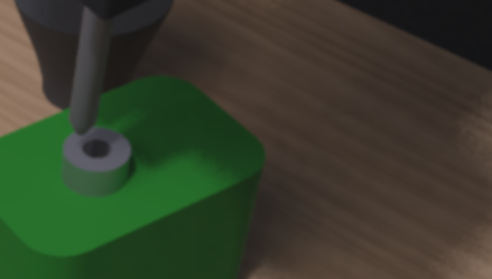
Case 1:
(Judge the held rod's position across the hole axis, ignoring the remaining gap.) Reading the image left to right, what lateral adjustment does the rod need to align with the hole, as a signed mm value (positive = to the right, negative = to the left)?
+3.6 mm

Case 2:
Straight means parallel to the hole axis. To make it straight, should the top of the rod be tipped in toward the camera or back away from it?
It should be tipped 4 degrees back away from the camera.

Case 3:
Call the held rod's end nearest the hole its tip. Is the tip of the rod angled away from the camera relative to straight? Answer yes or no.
yes

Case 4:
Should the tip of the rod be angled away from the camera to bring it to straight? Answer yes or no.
no

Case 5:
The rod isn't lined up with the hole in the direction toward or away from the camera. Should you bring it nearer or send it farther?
Farther

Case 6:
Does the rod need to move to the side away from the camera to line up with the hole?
Yes

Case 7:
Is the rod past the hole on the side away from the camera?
No

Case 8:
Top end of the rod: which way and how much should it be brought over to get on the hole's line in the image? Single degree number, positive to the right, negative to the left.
-3°

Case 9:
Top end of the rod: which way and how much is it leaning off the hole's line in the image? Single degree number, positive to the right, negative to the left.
3°

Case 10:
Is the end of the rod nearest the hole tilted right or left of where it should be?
left
